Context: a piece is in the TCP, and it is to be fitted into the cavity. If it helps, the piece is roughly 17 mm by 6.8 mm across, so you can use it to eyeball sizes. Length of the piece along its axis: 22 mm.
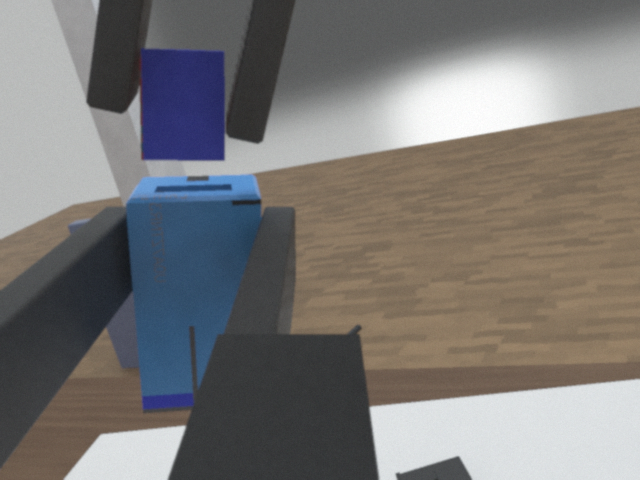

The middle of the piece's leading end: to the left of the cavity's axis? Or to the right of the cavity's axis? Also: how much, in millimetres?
left, 1.7 mm
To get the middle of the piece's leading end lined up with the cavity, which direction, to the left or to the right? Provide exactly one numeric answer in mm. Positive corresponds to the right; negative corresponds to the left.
1.7
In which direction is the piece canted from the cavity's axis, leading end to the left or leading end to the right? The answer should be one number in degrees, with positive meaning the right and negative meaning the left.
-2
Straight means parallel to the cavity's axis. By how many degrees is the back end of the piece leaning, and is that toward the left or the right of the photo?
2°, toward the right.
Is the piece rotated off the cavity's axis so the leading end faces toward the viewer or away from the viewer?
toward
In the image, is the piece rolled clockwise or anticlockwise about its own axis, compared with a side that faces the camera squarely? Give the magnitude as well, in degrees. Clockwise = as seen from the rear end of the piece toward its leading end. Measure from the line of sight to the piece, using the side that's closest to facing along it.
clockwise, 3°
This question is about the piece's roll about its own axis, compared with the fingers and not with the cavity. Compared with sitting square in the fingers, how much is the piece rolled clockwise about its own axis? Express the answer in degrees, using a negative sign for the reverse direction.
3
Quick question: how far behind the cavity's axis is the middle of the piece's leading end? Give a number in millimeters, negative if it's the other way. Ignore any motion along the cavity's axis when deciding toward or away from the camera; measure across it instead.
-16.3
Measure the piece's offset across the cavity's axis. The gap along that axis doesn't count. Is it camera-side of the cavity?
Yes.
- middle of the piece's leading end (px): (184, 160)
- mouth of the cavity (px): (193, 188)
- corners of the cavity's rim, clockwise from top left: (156, 186), (231, 184), (232, 190), (153, 192)
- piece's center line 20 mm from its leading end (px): (183, 63)
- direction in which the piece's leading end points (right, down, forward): [-0.01, 0.99, 0.13]
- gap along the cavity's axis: 9.2 mm
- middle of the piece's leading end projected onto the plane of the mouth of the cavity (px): (186, 203)
